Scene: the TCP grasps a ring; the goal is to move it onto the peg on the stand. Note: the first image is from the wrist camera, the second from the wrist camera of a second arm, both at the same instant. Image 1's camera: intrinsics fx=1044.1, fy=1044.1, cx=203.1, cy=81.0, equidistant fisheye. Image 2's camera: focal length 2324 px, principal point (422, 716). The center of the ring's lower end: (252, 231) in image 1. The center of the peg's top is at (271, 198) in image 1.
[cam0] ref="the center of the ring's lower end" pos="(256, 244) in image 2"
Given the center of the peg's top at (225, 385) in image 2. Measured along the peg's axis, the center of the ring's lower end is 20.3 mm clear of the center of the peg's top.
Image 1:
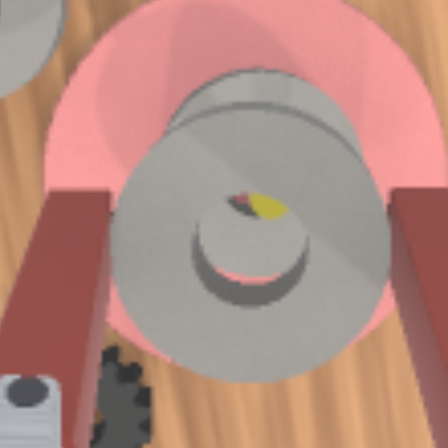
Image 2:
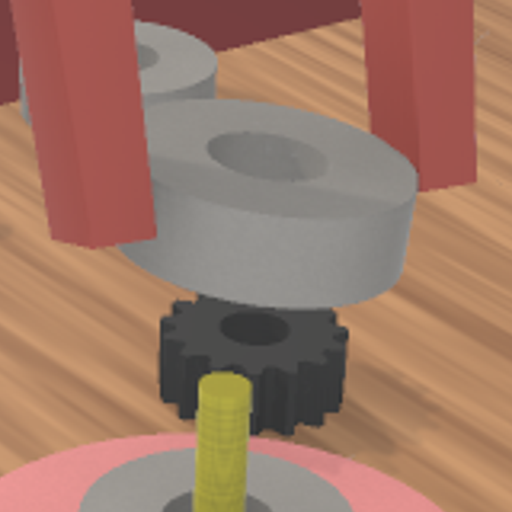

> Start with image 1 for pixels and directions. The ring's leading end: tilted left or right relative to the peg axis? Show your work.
Leading end at (252, 231)
10 mm back along its center line: (250, 246)
If it were straight, that would be at (256, 246)
The difference has a component of 6.5 px left
At about 6.78 px/mm, that's 6.5 / 6.78 = 1.0 mm
Its rear end leans asin(1.0 / 10) = 6° that way, so its leading end points right
Answer: Right
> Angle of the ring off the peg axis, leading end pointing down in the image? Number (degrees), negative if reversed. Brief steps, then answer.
Leading end at (252, 231)
10 mm back along its center line: (250, 246)
If it were straight, that would be at (256, 246)
The difference has a component of 0.1 px up in the image
At about 6.58 px/mm, that's 0.1 / 6.58 = 0.0 mm
Its rear end leans asin(0.0 / 10) = 0° that way
Answer: 0
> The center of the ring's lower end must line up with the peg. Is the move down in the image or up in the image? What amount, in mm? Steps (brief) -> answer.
Leading end at (252, 231), peg at (271, 198)
Gap along the axis ≈ 20.3 mm
Pushed straight on, it lands at (244, 205)
Its miss has a component of 7.5 px down in the image
Scale that way ≈ 5.57 px/mm
Offset = 7.5 / 5.57 = 1.3 mm
Answer: 1.3 mm up
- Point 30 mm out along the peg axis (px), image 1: (288, 236)
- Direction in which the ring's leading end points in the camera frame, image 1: [0.08, -0.08, 0.99]
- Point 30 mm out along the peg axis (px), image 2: (235, 188)
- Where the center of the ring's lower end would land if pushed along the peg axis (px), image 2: (248, 374)
